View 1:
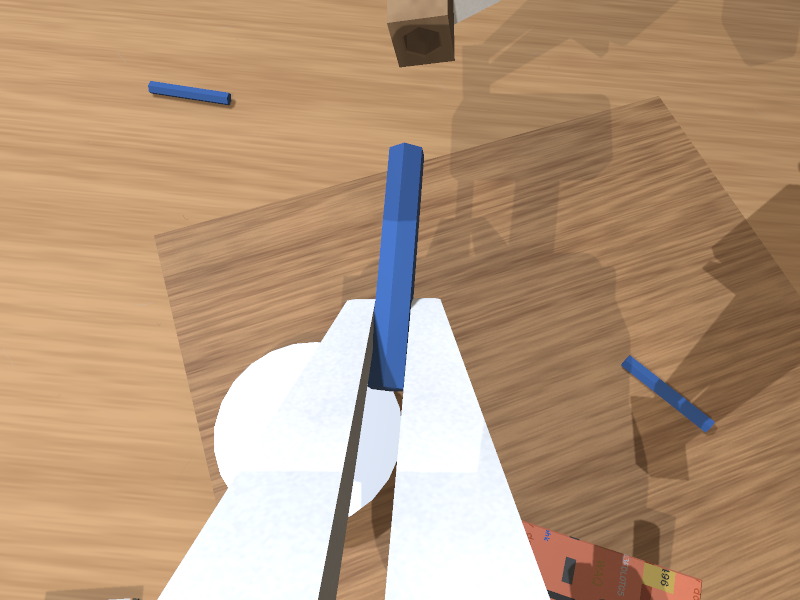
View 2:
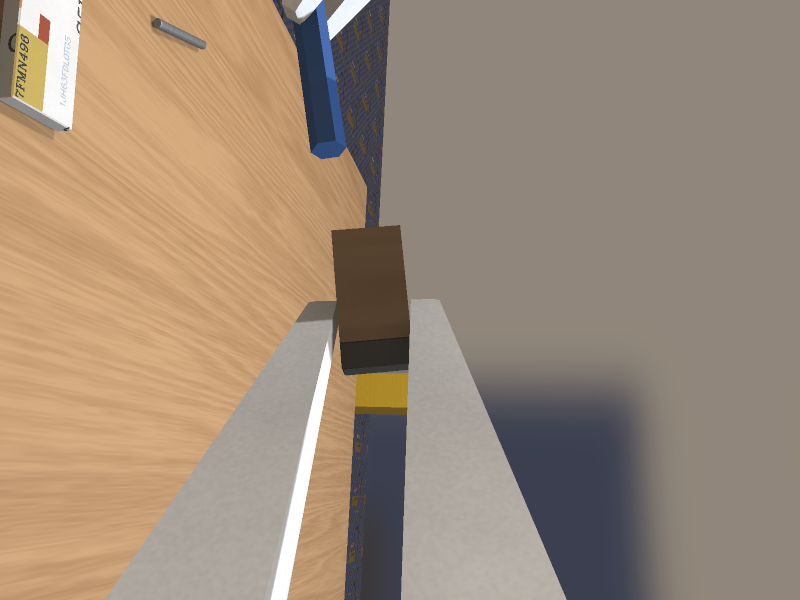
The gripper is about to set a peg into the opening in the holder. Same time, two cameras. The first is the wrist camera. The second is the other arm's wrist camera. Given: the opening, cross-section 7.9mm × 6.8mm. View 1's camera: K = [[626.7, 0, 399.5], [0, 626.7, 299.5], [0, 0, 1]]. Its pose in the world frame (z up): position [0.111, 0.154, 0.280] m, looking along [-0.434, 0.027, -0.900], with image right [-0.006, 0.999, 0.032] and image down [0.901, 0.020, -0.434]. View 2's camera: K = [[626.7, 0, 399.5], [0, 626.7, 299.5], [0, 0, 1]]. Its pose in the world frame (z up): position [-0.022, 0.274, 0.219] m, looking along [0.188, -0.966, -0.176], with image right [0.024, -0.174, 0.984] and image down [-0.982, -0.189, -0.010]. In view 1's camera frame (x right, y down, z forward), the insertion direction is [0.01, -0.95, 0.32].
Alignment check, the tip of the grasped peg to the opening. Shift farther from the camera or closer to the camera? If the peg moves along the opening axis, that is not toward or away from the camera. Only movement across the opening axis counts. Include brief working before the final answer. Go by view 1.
View 1: tip at [407, 151], opening at [422, 42]
View 2: tip at [328, 150], opening at [366, 237]
Let g be the gap along the axis, d the offset away from view 1's camera, and s the offset to the right in view 1
s ≈ -2.9 mm
In view 1 it looks 19.7 mm out along the axis: 0.75 g + 0.66 d + 0.01 s = 19.7
In view 2 it looks -6.1 mm across the axis (right is positive): -0.99 d - 0.15 s = -6.1
Solving: g = 20.5 mm, d = 6.6 mm
Answer: closer

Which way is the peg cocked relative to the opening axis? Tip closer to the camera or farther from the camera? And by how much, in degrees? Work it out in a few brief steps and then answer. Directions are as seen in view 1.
Tip at [407, 151]
30 mm back along its center line: [394, 299]
If it were straight, that would be at [405, 296]
The difference has a component of 3.9 px farther from the camera
At about 1.79 px/mm, that's 3.9 / 1.79 = 2.2 mm
Its rear end leans asin(2.2 / 30) = 4° that way, so its tip points closer to the camera
Answer: closer, 4°

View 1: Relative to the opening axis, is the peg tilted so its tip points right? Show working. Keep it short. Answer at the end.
Tip at [407, 151]
30 mm back along its center line: [394, 299]
If it were straight, that would be at [405, 296]
The difference has a component of 11.5 px left
At about 5.49 px/mm, that's 11.5 / 5.49 = 2.1 mm
Its rear end leans asin(2.1 / 30) = 4° that way, so its tip points right
Answer: yes

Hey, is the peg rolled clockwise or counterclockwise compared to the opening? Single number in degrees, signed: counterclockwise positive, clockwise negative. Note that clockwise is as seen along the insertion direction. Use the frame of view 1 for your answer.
-2
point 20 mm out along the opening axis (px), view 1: [422, 130]
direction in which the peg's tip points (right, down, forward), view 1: [0.08, -0.97, 0.25]
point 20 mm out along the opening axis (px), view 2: [357, 141]
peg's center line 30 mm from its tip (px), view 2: [311, 29]
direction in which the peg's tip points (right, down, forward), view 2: [0.16, 0.95, -0.28]
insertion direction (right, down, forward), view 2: [0.10, 0.97, -0.21]
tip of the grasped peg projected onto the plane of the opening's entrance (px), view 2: [336, 246]
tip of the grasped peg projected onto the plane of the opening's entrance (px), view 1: [407, 65]

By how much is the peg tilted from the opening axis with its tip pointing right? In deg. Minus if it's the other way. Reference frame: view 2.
3

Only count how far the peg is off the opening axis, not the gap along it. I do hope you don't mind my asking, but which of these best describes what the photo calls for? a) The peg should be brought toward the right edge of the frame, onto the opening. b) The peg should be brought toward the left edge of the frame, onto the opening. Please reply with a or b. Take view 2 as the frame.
a

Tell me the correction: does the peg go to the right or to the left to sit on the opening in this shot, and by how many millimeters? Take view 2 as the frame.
To the right, 6.0 millimeters
